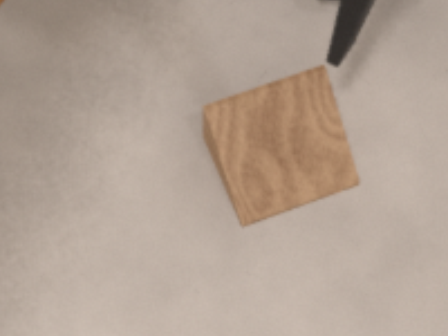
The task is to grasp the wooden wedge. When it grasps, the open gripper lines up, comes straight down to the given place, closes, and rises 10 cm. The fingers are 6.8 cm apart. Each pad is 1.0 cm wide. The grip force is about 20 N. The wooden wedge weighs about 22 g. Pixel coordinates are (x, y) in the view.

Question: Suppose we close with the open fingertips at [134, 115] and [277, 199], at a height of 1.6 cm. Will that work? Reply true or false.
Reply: false
